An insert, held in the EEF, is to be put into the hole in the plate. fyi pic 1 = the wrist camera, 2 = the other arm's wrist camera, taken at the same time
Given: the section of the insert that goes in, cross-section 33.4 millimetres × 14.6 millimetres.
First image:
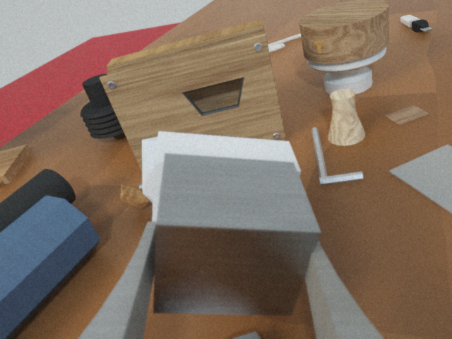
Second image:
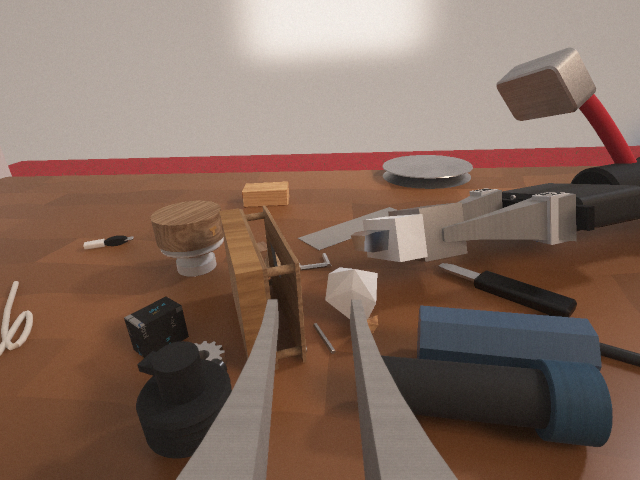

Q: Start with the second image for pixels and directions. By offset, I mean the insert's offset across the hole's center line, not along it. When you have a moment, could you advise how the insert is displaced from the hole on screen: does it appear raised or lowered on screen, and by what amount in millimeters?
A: Raised, 2 mm
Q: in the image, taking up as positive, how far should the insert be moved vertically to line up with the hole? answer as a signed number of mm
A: -2 mm
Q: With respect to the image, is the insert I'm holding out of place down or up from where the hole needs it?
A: up
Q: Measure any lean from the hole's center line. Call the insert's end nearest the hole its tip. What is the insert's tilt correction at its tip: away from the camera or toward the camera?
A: The tip needs 3° away from the camera.
